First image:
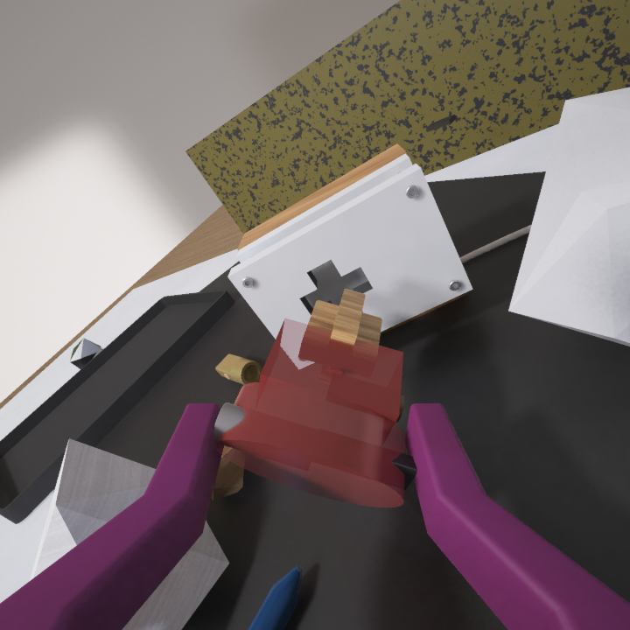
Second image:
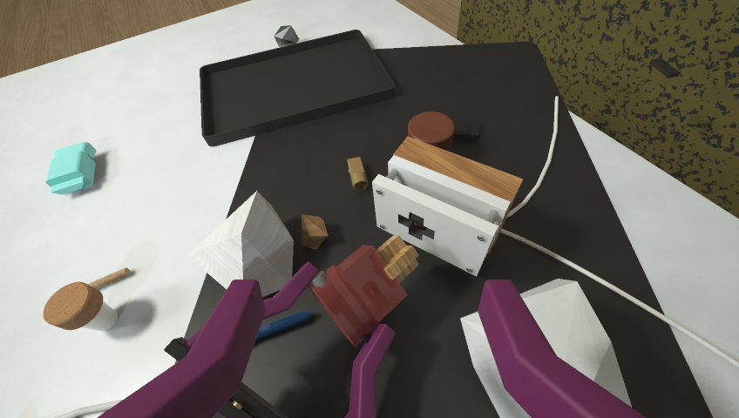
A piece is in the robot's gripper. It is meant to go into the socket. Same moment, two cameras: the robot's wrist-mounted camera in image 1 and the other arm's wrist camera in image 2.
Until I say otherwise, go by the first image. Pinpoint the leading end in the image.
[347, 316]
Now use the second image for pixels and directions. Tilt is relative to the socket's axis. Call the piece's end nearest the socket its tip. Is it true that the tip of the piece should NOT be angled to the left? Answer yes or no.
no
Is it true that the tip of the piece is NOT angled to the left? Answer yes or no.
yes
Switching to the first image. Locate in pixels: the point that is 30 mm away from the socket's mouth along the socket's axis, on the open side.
[340, 337]
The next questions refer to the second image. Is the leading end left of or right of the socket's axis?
right
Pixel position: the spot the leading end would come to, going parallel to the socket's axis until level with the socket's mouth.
[419, 229]
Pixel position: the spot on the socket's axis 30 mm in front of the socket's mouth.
[392, 262]
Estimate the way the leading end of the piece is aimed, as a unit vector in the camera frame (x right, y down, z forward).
[0.73, -0.58, 0.36]
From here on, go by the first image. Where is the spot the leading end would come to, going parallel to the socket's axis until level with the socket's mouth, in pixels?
[344, 293]
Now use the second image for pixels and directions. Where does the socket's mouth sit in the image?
[415, 226]
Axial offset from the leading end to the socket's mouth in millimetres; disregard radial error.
17 mm
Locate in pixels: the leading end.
[406, 249]
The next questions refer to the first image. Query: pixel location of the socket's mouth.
[335, 293]
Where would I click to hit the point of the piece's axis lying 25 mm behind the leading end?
[334, 366]
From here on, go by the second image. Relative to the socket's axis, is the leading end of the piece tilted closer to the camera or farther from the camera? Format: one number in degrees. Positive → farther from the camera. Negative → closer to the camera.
-4
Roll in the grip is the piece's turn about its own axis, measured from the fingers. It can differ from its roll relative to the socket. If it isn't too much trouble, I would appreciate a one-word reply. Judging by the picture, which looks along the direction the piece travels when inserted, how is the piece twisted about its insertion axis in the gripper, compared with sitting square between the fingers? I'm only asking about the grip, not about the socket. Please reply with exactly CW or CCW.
CW
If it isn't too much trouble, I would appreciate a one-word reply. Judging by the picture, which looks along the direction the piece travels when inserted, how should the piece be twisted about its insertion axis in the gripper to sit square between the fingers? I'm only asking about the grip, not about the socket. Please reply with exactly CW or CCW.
CCW
